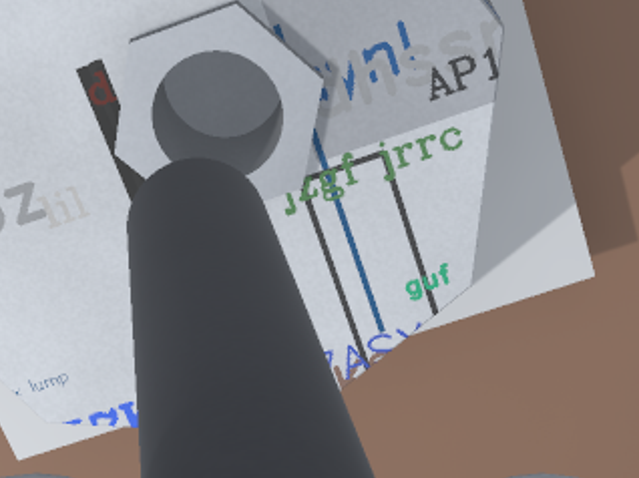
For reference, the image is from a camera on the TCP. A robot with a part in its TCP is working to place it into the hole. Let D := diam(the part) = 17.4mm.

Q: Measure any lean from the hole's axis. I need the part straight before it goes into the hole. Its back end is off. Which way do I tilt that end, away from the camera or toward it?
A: Away from the camera.
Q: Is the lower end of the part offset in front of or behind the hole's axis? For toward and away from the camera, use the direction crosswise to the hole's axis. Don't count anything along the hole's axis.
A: in front
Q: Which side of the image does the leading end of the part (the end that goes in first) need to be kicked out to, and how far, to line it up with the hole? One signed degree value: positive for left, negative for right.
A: -6°
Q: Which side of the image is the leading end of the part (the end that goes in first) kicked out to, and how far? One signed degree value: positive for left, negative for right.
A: 6°
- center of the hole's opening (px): (217, 117)
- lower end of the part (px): (197, 228)
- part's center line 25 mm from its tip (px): (211, 287)
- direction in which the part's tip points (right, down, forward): [-0.11, -0.42, 0.90]
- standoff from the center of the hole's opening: 52.8 mm
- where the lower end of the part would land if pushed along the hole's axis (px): (216, 112)
